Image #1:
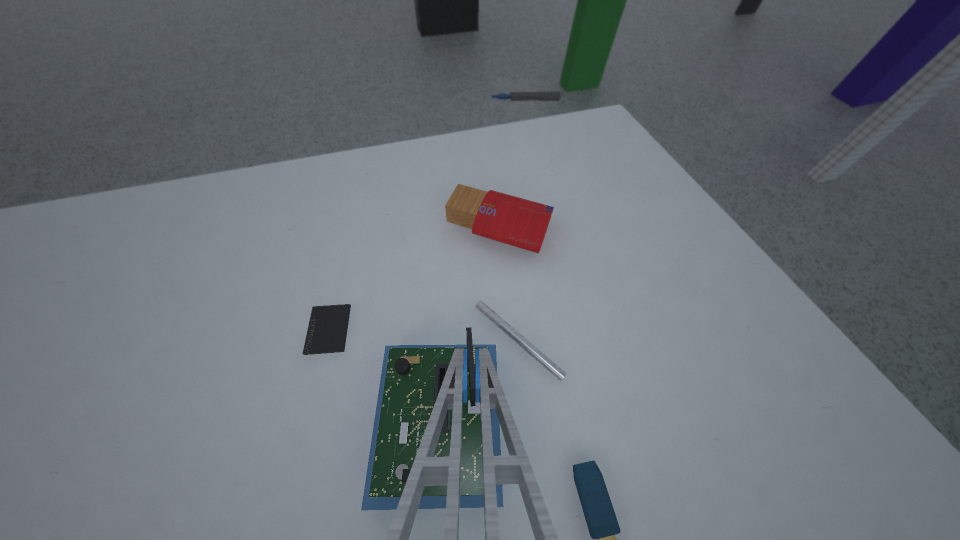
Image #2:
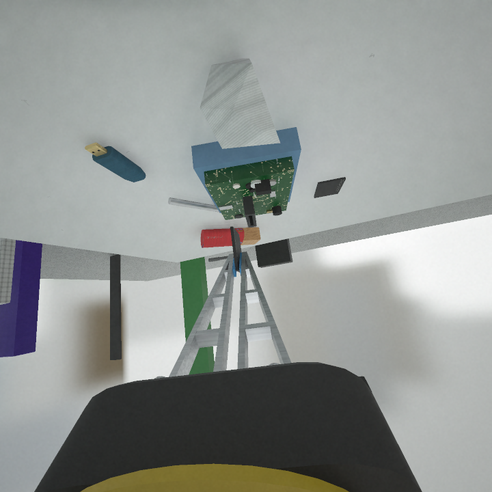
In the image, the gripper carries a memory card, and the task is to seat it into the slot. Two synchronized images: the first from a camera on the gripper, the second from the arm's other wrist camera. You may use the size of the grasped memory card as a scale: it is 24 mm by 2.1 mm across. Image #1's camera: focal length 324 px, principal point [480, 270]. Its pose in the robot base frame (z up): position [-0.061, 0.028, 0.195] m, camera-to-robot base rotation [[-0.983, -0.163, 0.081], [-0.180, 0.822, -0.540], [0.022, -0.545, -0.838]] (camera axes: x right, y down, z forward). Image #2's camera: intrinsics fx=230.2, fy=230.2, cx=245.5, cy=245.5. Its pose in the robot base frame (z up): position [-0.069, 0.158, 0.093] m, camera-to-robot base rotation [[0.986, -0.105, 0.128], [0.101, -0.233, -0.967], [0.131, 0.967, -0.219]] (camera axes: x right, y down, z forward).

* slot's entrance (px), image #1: [441, 393]
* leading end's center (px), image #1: [470, 378]
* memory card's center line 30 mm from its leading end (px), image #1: [470, 358]
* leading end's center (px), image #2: [234, 230]
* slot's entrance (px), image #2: [251, 221]
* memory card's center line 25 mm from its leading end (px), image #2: [239, 262]
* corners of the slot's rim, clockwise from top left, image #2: [248, 216], [251, 215], [254, 225], [251, 226]
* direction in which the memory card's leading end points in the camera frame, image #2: [-0.13, -0.97, 0.22]
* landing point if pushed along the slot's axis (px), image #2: [234, 226]
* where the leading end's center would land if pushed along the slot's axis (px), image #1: [470, 380]
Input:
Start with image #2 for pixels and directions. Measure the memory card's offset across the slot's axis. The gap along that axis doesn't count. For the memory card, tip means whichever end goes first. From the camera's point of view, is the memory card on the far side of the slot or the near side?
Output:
The far side
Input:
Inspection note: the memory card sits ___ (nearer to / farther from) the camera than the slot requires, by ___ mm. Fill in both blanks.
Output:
Farther from, 6.7 mm
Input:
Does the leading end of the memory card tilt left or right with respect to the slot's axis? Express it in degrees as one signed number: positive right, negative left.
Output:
0.0
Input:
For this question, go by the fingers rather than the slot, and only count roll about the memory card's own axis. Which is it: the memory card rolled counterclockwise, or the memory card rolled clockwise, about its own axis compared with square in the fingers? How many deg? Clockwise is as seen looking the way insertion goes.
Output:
counterclockwise, 3.9 deg
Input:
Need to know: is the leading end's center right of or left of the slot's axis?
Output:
left
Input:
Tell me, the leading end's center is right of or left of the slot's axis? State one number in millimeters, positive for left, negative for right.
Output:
+13.3
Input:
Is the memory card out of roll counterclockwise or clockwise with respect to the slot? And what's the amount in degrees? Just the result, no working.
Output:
counterclockwise, 3.9 deg
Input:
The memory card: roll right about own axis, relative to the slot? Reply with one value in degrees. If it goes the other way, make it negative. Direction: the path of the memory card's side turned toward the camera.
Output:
-3.9
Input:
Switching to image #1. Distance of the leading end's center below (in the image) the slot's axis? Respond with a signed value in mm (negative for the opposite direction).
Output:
-6.0
